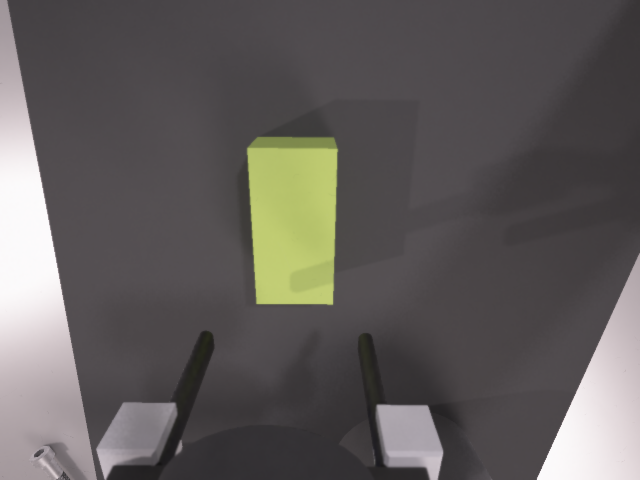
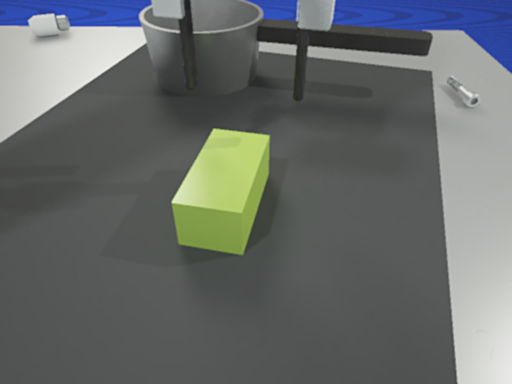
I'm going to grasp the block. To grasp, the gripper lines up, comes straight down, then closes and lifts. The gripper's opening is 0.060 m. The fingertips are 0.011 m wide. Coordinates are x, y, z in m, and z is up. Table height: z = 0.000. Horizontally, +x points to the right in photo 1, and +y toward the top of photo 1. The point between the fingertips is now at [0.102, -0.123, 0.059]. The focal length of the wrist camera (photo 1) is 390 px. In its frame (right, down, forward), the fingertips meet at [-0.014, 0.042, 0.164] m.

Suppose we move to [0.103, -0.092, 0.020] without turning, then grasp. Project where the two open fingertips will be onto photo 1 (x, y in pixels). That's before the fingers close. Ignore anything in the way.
[230, 236] and [354, 238]

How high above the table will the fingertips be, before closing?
0.020 m

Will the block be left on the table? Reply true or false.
false

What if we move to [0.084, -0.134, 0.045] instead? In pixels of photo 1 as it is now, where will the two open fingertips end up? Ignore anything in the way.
[185, 340] and [315, 342]

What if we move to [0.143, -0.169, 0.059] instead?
[313, 421] and [441, 422]

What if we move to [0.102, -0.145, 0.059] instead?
[219, 380] and [355, 381]

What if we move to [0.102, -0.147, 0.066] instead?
[217, 397] and [357, 398]

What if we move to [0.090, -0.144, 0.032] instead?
[207, 341] and [326, 343]

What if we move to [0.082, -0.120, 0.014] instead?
[196, 282] and [311, 284]

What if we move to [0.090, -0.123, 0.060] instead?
[185, 342] and [329, 343]
